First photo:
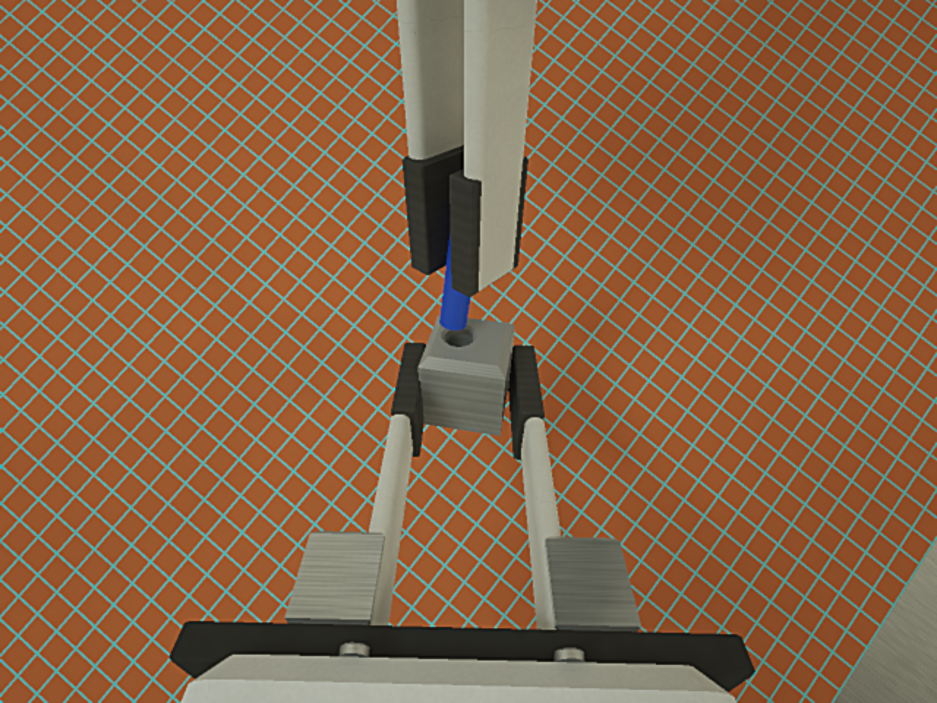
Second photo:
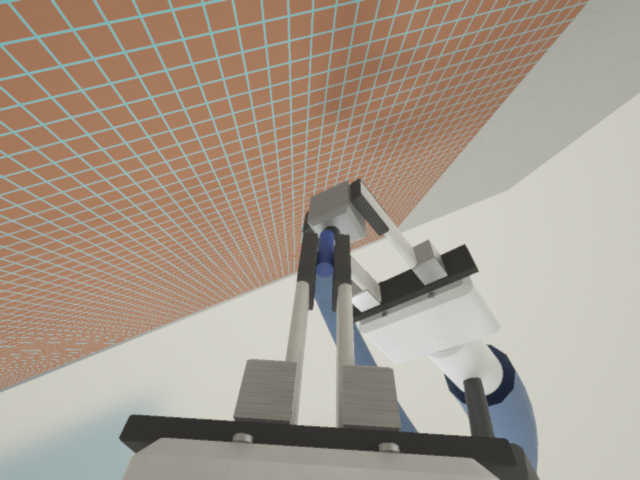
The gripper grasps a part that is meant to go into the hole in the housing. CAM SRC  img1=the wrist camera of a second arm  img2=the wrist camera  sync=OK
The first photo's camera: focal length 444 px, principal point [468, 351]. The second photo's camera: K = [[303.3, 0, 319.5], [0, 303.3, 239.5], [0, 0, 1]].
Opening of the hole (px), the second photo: [331, 233]
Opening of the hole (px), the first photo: [458, 335]
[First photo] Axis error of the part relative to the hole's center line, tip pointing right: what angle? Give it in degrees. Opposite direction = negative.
-8
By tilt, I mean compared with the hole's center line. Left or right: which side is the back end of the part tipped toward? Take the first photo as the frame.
Right
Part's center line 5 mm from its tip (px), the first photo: [455, 307]
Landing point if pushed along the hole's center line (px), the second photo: [326, 232]
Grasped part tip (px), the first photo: [452, 323]
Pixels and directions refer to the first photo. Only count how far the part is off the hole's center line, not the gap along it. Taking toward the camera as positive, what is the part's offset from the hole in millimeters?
-1.6 mm
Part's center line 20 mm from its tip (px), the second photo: [325, 256]
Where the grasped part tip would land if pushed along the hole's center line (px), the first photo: [453, 331]
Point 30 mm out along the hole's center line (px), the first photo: [458, 240]
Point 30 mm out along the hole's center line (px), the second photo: [329, 274]
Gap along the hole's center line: 3.1 mm
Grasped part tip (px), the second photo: [326, 236]
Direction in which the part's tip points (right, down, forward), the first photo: [-0.14, 0.83, 0.54]
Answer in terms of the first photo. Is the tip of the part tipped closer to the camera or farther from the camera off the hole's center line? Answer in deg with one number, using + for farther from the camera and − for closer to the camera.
-9
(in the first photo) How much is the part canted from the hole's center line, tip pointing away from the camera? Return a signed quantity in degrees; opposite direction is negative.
-9
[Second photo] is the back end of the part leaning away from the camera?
no
